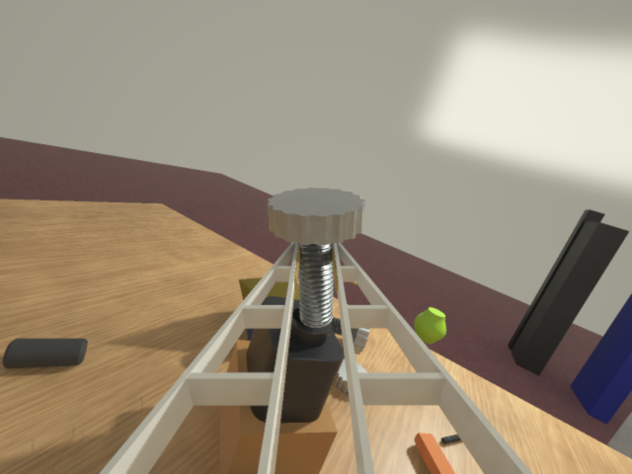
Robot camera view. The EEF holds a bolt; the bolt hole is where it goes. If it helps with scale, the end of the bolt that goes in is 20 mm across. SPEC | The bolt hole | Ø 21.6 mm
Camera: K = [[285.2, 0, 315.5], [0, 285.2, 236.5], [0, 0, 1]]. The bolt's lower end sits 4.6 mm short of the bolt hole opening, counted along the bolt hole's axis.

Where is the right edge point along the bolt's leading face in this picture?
[330, 319]
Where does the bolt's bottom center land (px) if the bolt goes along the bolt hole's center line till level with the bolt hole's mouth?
[313, 324]
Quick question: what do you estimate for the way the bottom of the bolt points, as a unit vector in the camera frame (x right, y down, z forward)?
[0.00, 0.91, 0.41]
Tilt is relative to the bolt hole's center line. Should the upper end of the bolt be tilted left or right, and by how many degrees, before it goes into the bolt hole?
Right, 16 degrees
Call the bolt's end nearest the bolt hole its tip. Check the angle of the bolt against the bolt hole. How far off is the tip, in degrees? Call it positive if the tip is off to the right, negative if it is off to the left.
+16°
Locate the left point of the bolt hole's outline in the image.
[292, 311]
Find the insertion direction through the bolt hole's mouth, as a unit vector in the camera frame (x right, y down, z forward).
[-0.32, 0.92, 0.24]
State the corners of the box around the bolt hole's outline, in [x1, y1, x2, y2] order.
[291, 307, 324, 328]
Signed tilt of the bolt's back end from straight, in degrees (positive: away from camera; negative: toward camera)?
-13°
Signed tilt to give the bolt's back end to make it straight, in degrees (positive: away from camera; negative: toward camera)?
+13°
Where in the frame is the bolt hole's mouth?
[308, 317]
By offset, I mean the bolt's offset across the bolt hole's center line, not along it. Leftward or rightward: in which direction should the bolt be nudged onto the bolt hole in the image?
Leftward
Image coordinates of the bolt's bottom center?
[316, 317]
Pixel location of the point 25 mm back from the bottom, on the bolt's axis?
[316, 282]
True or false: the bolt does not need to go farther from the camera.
False
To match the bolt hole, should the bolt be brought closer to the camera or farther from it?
Farther
